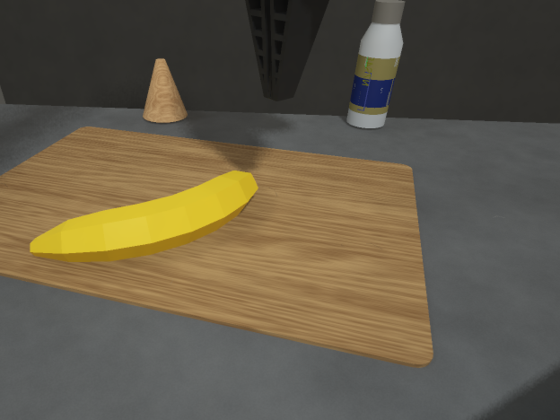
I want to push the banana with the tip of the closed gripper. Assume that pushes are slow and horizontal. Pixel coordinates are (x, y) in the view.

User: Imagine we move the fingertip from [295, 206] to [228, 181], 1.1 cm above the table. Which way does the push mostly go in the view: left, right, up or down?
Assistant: left

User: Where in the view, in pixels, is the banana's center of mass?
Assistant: [173, 215]

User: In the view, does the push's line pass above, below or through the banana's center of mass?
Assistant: Above it

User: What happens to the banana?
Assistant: It slides, and turns counterclockwise by about 20° (seen from above).
